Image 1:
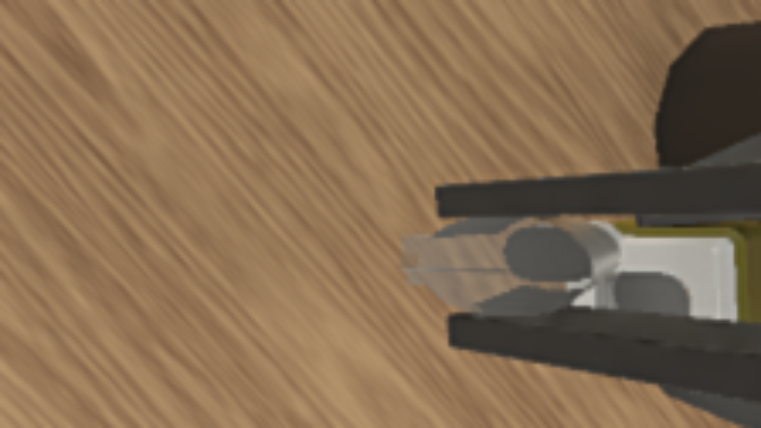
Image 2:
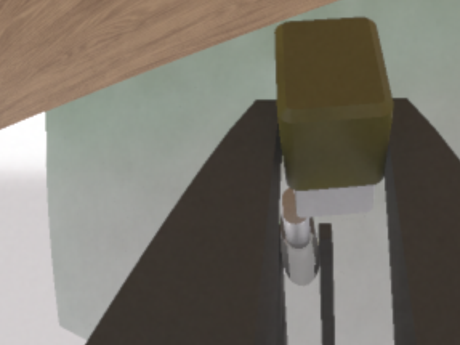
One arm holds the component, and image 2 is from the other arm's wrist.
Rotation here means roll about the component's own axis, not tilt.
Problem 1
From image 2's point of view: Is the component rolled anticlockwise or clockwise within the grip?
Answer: Anticlockwise
